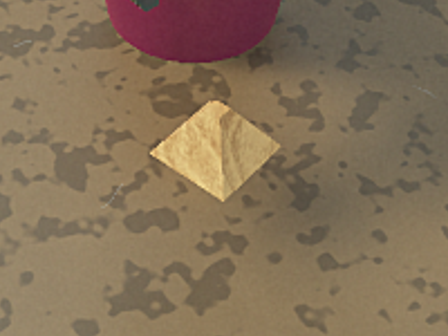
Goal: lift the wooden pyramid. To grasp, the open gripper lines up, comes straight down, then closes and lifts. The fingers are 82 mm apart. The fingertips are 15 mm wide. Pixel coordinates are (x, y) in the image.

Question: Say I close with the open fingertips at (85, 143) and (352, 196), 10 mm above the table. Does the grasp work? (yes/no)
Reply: no
